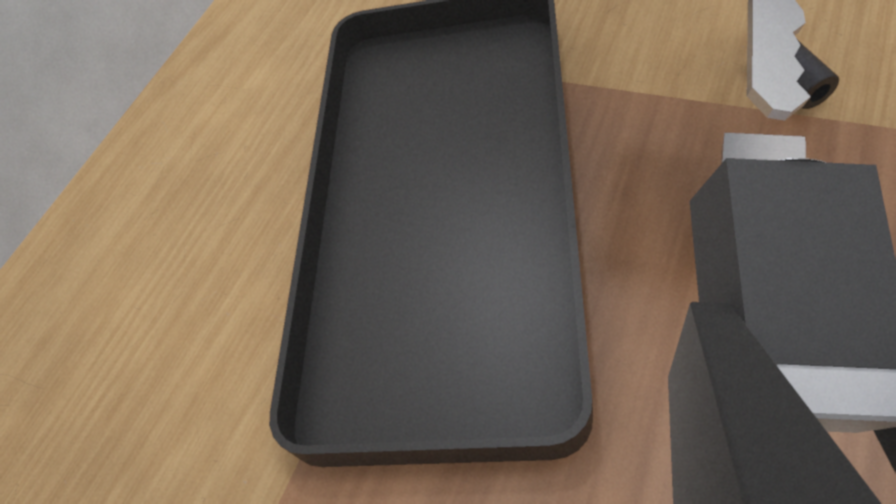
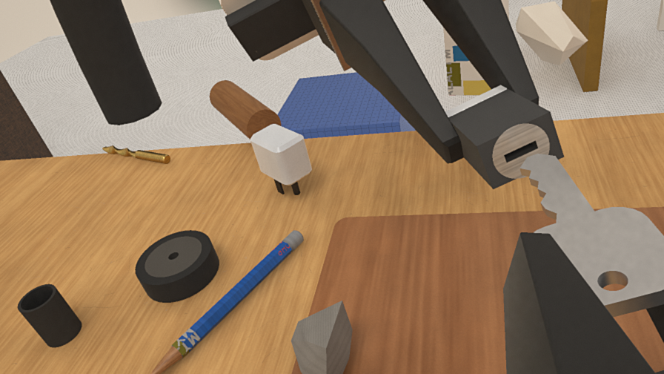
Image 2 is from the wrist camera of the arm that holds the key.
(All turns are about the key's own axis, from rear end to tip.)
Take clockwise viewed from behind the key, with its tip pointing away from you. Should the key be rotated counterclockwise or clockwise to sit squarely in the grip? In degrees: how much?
clockwise, 27°

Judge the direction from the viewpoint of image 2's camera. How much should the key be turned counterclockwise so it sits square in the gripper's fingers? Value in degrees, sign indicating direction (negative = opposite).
-27

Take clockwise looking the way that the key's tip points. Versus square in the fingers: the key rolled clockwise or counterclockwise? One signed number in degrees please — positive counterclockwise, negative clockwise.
27

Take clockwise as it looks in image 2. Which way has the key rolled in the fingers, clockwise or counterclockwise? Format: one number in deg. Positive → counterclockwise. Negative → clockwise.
27
